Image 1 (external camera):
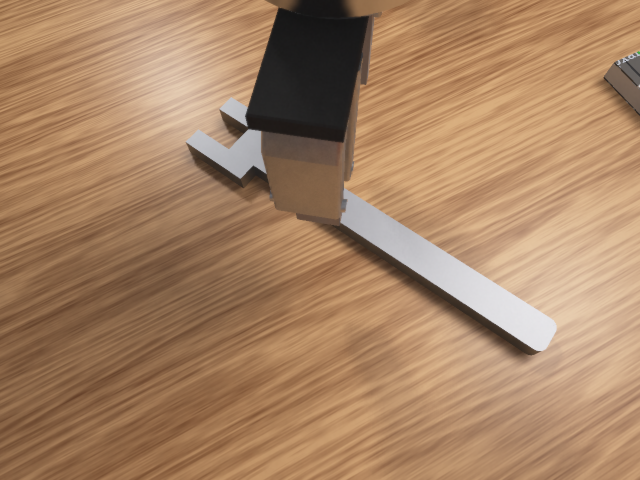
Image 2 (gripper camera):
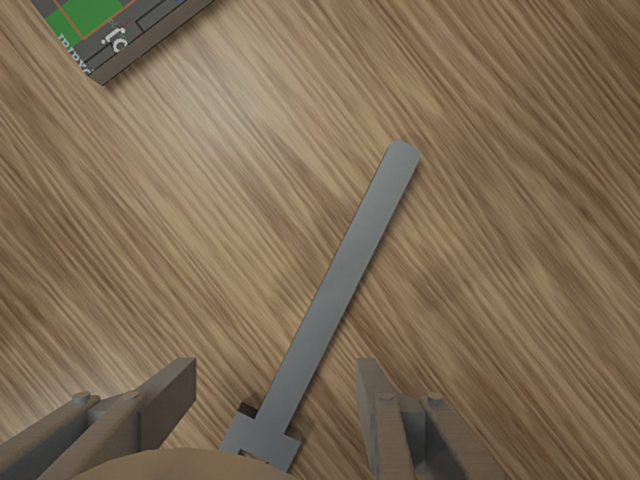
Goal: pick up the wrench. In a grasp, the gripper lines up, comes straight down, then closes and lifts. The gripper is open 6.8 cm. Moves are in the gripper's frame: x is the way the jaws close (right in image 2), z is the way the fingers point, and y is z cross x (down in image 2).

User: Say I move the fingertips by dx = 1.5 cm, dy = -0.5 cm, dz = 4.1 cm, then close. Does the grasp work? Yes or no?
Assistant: Yes
